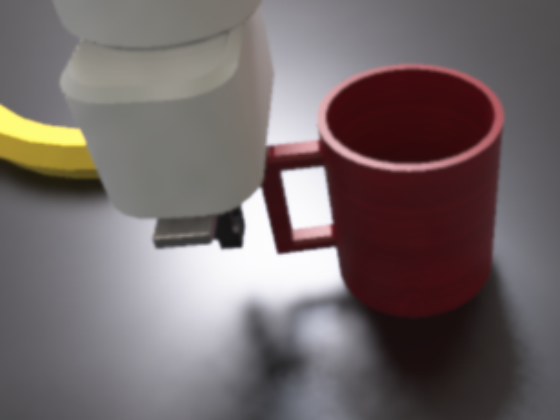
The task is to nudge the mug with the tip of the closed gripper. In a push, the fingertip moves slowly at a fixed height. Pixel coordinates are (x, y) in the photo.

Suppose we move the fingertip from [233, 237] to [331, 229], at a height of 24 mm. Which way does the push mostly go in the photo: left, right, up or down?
right

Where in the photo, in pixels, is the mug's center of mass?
[401, 203]

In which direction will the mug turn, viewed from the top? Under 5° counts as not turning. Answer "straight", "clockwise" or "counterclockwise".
straight
